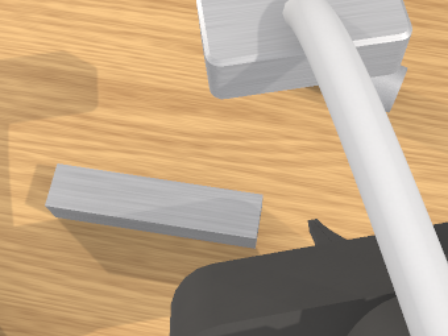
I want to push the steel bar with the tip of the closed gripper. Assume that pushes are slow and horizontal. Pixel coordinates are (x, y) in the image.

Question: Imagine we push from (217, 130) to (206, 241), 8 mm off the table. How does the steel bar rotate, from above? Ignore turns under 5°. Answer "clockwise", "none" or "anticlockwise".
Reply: clockwise

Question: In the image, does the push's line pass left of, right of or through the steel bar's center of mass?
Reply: Right of it
